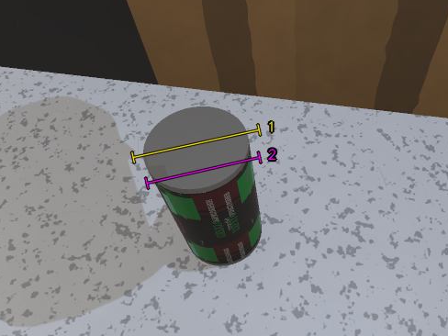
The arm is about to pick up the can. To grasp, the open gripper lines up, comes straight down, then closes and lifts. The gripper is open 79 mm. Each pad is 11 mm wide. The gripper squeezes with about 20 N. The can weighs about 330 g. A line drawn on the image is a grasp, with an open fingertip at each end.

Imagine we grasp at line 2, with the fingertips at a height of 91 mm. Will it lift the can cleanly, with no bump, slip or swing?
Yes.
